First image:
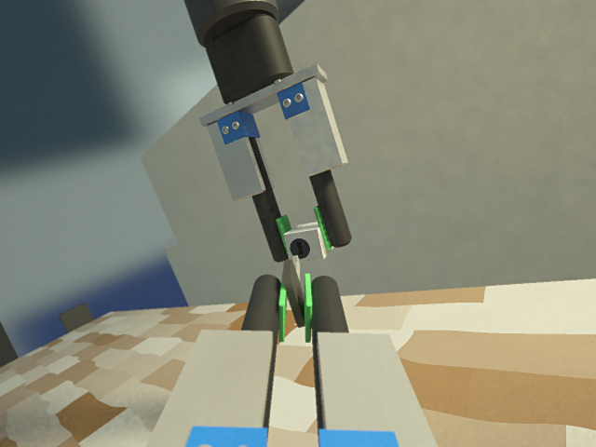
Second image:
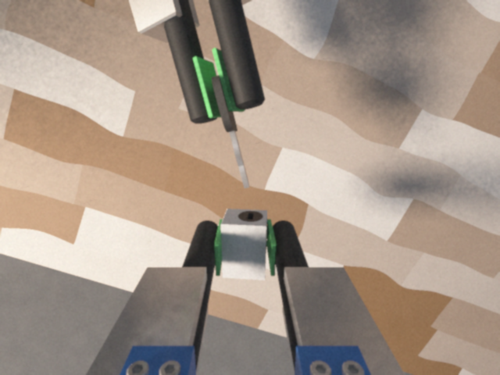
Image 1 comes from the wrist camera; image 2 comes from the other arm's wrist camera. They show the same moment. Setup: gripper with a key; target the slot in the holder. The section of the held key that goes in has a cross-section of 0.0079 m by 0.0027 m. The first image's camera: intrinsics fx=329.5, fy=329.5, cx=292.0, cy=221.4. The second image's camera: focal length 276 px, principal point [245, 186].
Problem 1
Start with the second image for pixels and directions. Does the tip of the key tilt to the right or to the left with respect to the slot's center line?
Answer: Right
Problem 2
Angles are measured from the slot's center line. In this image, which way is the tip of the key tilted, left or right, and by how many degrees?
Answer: Right, 15 degrees
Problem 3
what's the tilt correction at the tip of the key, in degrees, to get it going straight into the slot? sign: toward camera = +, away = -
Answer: -11°
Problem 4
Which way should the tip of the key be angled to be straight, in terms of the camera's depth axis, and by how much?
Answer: Away from the camera, 11°
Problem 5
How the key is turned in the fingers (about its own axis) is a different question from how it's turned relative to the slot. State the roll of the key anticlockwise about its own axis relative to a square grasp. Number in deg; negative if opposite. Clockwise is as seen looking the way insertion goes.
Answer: 18
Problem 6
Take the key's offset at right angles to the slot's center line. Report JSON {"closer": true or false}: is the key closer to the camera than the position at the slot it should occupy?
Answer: {"closer": false}
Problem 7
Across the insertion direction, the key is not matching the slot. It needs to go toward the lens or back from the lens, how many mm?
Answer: Toward the lens, 1.9 mm.
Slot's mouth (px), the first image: [299, 248]
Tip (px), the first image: [295, 257]
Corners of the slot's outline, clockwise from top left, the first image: [296, 242], [300, 242], [303, 254], [298, 255]
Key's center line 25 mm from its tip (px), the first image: [295, 275]
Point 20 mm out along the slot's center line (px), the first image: [289, 256]
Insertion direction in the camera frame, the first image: [0.32, -0.17, 0.93]
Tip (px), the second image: [246, 187]
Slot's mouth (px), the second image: [250, 216]
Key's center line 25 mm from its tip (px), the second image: [235, 142]
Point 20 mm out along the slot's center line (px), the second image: [250, 181]
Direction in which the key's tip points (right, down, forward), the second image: [0.25, 0.96, 0.14]
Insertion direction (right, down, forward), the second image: [0.00, 0.94, 0.34]
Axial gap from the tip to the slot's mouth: 16.1 mm
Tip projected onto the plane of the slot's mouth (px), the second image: [246, 214]
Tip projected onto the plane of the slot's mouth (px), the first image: [303, 250]
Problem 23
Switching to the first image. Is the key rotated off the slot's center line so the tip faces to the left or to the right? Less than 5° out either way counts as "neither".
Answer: Left
